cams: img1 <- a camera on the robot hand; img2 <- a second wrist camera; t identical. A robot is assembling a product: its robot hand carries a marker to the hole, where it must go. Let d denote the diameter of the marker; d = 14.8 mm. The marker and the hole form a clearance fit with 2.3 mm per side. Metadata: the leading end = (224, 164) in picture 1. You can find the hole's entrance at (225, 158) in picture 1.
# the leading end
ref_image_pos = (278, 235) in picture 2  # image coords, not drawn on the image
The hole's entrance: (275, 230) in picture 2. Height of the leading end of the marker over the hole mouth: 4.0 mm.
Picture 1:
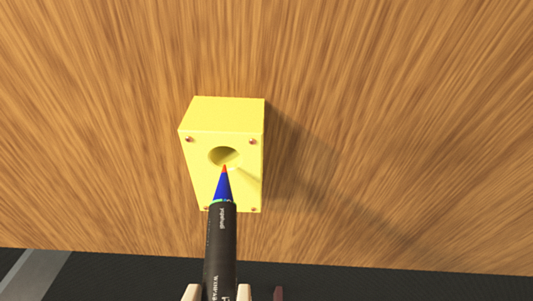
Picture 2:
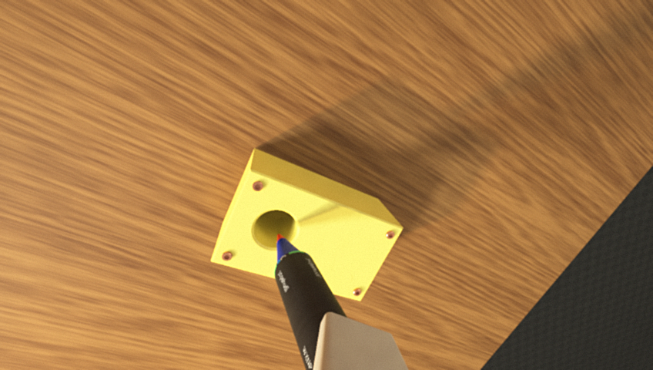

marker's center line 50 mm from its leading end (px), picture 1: (221, 250)
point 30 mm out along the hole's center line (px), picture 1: (216, 199)
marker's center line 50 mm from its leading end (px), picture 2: (315, 313)
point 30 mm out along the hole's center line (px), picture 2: (277, 271)
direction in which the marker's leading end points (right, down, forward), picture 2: [-0.38, -0.29, 0.88]
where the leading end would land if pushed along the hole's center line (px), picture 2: (278, 230)
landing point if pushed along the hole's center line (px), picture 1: (225, 160)

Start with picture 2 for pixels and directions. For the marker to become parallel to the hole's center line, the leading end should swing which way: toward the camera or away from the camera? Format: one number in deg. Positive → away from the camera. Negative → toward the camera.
-2

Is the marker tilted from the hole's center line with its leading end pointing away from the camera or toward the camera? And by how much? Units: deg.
away, 2°

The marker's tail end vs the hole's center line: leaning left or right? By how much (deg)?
right, 10°

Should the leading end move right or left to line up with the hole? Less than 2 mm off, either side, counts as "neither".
neither

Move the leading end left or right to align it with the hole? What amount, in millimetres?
left, 1.2 mm

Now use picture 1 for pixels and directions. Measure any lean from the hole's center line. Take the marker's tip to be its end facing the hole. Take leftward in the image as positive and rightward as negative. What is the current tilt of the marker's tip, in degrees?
8°

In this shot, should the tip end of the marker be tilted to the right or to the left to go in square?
It should be tilted to the right.

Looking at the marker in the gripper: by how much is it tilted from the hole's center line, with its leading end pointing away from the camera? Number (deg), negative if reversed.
-7
